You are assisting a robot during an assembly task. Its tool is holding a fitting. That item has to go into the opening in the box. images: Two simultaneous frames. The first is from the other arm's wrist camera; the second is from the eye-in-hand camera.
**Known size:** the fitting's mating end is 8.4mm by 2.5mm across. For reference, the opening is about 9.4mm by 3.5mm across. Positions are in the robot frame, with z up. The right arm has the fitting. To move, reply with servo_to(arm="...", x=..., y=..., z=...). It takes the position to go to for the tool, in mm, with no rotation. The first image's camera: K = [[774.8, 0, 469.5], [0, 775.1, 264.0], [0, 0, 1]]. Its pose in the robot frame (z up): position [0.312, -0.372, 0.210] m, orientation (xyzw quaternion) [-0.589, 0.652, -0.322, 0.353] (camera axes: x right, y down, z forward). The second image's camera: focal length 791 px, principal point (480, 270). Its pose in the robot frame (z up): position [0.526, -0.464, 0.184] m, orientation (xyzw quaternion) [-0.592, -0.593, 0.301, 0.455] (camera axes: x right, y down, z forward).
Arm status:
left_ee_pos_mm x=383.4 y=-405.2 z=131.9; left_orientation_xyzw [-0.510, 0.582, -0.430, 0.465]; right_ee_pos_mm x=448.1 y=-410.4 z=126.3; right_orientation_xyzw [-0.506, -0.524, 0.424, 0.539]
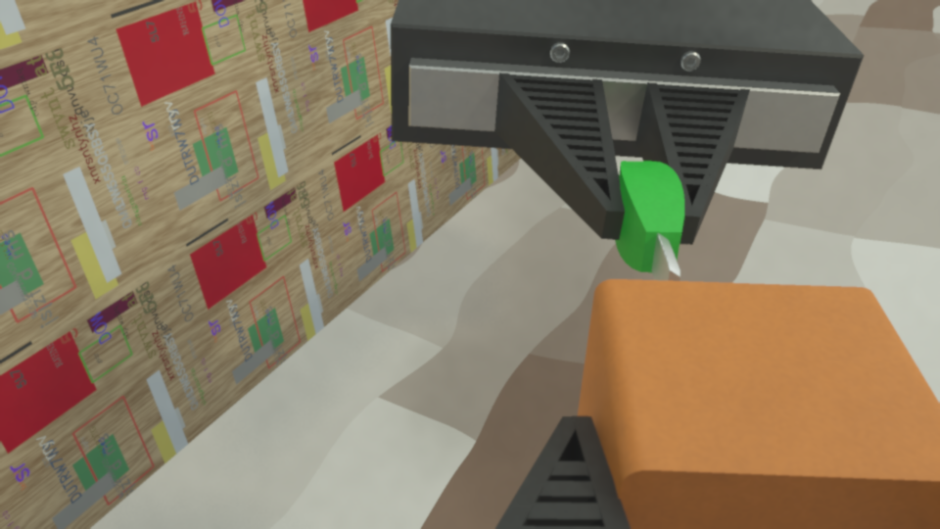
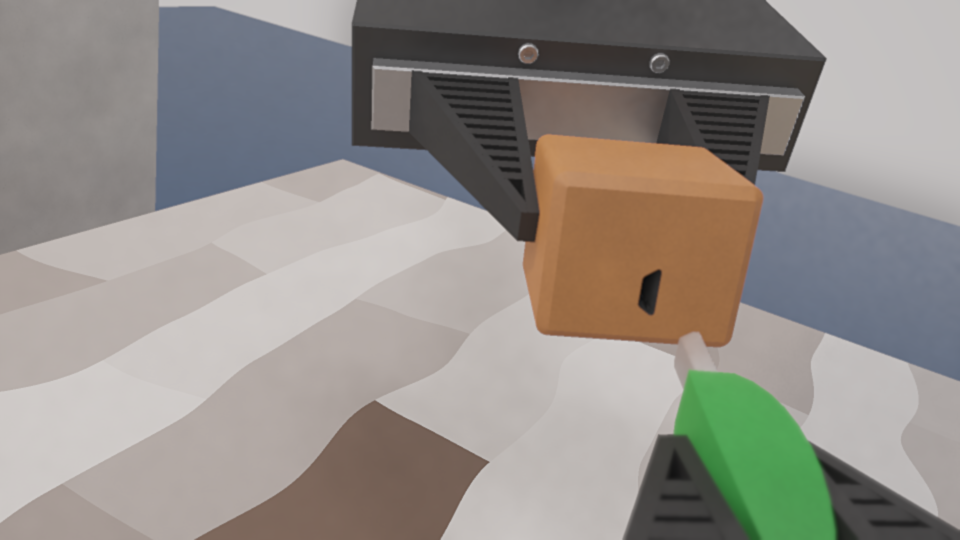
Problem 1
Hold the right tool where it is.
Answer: servo_to(arm="right", x=448.1, y=-410.4, z=126.3)
